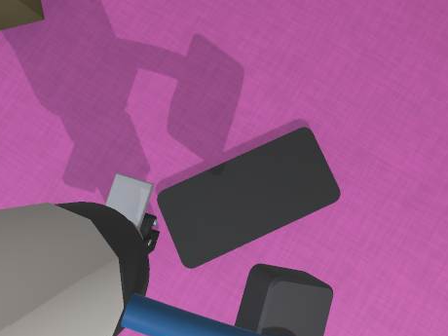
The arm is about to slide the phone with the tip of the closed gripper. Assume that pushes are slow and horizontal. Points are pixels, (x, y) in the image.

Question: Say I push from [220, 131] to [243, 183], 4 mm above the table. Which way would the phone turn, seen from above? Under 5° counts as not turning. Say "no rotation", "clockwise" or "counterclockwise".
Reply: no rotation
